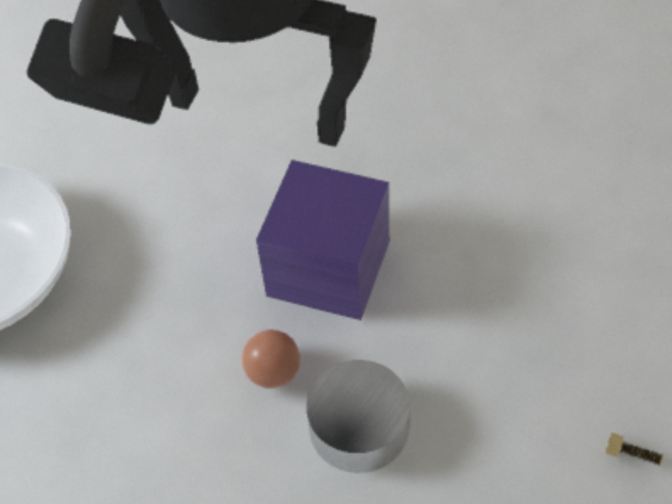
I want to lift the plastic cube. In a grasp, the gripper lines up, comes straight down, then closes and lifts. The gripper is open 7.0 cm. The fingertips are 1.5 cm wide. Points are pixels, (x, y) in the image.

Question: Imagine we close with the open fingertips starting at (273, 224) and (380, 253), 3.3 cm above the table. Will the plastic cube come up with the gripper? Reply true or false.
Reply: true
